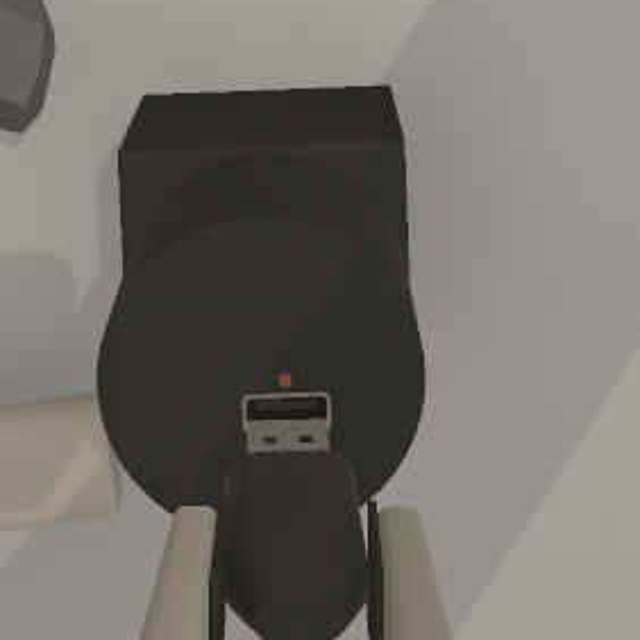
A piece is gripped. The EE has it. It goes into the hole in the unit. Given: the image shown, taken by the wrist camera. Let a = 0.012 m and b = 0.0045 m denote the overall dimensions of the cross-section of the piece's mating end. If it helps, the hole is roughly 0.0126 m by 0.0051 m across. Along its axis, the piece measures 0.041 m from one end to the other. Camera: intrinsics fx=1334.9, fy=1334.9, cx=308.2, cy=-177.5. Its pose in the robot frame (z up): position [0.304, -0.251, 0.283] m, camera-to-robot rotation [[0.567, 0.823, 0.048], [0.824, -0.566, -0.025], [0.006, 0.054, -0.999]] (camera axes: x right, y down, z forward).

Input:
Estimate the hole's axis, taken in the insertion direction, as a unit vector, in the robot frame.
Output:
[0.00, 0.00, -1.00]
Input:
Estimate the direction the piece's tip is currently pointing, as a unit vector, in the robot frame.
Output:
[-0.06, -0.02, -1.00]
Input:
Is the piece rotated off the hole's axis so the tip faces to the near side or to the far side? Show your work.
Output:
If it were straight, the piece would be seen about 28° from end-on
It's seen about 30° from end-on
Its tail end leans 30 - 28 = 2° to the far side, so its tip points to the near side
Final answer: near side
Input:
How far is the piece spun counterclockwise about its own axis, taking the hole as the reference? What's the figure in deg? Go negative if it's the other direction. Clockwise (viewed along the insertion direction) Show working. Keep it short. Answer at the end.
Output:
Across its tip, its midline runs from [246, 434] to [325, 432]
Matched to the hole, that would run from [246, 435] to [325, 430]
So it's rolled about 3° clockwise
Final answer: -3
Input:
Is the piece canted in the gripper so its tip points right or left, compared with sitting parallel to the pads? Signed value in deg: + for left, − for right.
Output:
3
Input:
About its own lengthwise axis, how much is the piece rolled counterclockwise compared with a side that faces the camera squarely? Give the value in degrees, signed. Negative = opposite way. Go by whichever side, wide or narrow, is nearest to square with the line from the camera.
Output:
-5
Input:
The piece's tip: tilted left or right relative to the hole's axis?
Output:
left
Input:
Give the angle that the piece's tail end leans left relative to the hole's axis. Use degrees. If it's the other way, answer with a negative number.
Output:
-3
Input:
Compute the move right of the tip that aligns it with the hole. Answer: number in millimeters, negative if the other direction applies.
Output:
0.0
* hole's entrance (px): [286, 413]
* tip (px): [286, 433]
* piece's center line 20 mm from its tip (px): [292, 513]
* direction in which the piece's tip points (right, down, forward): [-0.06, -0.10, 0.99]
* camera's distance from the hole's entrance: 22.9 cm
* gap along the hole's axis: 7.0 mm
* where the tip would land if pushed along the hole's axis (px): [286, 410]
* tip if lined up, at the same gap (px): [286, 435]
